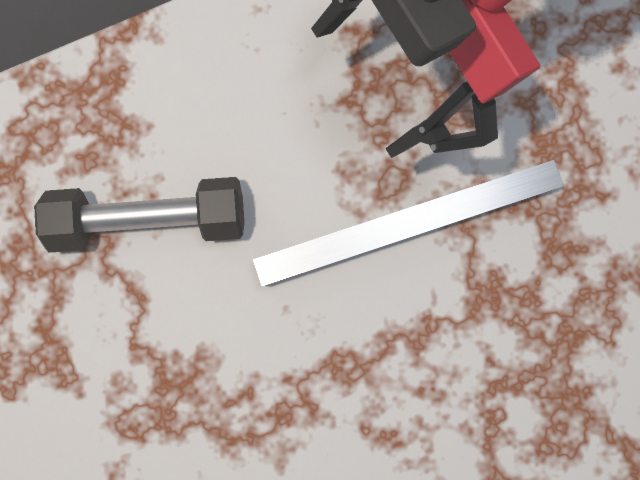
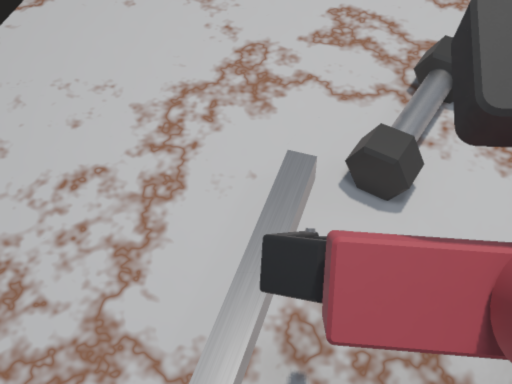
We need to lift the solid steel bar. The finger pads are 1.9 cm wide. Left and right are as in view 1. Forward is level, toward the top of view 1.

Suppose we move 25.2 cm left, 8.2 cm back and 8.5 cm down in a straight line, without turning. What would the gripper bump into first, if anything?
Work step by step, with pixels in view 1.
Path of the gripper's tip: (358, 90) to (64, 206)
Height above the table: 10.4 cm to 1.9 cm
After 16.9 cm, a finger hits the dumbbell at (210, 212).
Answer: The dumbbell
